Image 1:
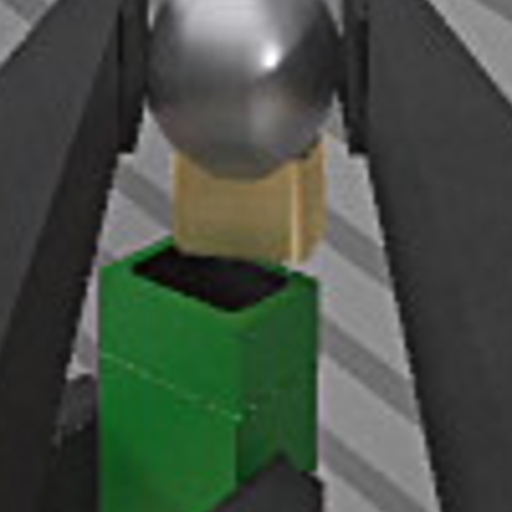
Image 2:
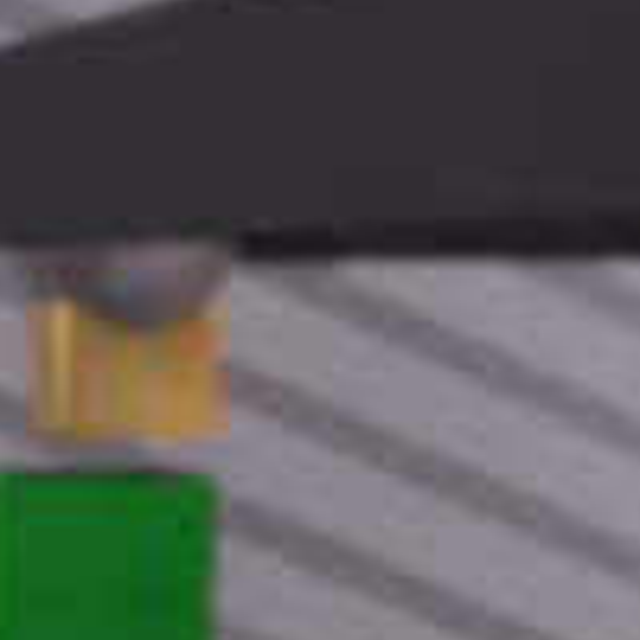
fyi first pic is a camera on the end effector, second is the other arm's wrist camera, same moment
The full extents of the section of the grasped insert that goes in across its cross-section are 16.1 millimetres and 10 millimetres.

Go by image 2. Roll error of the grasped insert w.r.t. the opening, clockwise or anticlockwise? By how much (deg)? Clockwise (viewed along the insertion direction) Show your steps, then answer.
Across its tip, its midline runs from (47, 440) to (203, 432)
Matched to the opening, that would run from (43, 438) to (210, 434)
So it's rolled about 21° anticlockwise
Answer: anticlockwise, 21°
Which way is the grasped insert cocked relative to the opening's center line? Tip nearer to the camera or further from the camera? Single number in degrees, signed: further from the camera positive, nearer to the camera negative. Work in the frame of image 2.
1
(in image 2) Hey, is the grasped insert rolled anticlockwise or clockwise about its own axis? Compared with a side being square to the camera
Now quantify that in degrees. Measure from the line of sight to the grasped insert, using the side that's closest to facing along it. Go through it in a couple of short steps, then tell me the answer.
Across its tip, its midline runs from (47, 440) to (203, 432)
Square to the camera, that would run from (43, 438) to (210, 434)
So it's rolled about 20° anticlockwise
Answer: anticlockwise, 20°
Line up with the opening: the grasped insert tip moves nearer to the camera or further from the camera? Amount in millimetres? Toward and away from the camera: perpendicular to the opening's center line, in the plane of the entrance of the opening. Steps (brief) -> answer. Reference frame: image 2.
Image 2: tip at (126, 436), opening at (98, 473)
Image 1: tip at (250, 241), opening at (208, 274)
Let g be the gap along the axis, d the offset away from image 2's camera, and s the offset to the right in image 2
s ≈ 2.5 mm
In image 2 it looks 3.5 mm out along the axis: 1.0 g + 0.08 d = 3.5
In image 1 it looks 4.8 mm across the axis (right is positive): 0.63 d + 0.77 s = 4.8
Solving: g = 3.1 mm, d = 4.6 mm
Answer: nearer, 4.6 mm
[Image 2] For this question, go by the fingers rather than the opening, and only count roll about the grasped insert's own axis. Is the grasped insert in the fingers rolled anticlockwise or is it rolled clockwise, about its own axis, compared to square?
clockwise
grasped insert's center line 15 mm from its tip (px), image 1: (245, 117)
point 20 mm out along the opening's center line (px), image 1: (209, 107)
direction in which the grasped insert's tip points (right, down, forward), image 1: [0.04, 0.98, 0.18]
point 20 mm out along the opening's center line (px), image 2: (103, 246)
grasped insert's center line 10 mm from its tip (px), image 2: (123, 326)
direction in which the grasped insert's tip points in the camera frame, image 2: [0.03, 0.99, 0.15]
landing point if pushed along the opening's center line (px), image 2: (125, 470)
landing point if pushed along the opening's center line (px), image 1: (250, 267)
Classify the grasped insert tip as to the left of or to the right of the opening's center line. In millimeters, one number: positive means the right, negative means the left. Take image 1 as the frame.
4.8
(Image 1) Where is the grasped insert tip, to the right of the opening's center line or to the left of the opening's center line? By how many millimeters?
right, 4.8 mm
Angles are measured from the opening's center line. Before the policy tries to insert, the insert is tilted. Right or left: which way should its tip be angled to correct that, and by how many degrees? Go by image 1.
Left, 3 degrees
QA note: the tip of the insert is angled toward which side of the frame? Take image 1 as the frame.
Right
